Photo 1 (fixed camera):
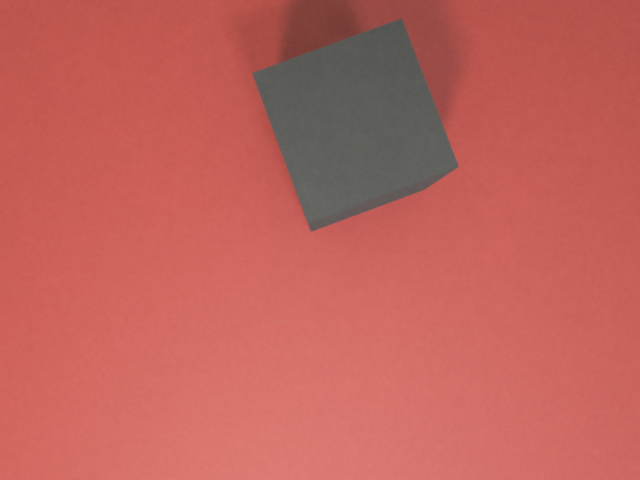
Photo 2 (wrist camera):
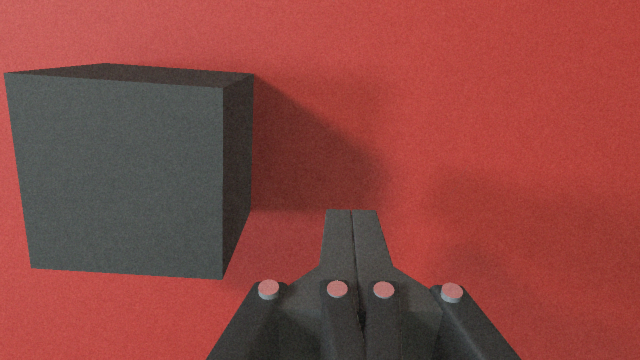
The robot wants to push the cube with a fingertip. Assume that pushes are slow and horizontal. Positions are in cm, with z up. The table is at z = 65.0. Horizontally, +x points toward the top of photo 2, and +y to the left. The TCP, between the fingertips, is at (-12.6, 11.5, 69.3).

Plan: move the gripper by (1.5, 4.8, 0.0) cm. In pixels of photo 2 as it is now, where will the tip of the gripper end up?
(182, 185)

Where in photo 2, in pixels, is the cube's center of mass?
(156, 158)

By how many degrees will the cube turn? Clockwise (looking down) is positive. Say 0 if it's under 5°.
0

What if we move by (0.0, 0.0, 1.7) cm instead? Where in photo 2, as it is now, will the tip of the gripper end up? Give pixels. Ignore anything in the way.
(353, 262)

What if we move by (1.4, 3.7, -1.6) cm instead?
(232, 174)
